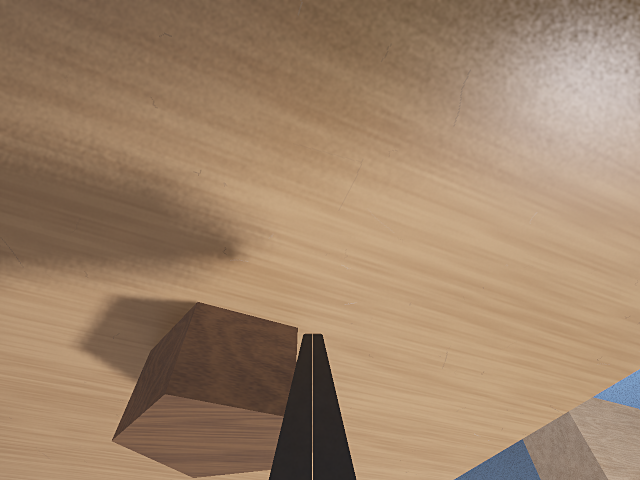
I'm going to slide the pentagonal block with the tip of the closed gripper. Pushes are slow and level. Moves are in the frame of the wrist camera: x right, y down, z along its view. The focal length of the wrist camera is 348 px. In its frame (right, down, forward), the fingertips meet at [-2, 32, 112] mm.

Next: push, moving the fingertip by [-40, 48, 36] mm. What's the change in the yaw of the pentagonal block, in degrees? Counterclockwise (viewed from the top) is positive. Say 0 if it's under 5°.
0

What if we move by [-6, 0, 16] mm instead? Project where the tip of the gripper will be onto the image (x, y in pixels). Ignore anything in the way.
[297, 328]

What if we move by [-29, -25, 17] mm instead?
[235, 260]

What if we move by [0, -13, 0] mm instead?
[312, 298]

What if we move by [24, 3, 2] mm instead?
[385, 346]

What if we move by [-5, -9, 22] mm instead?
[301, 299]
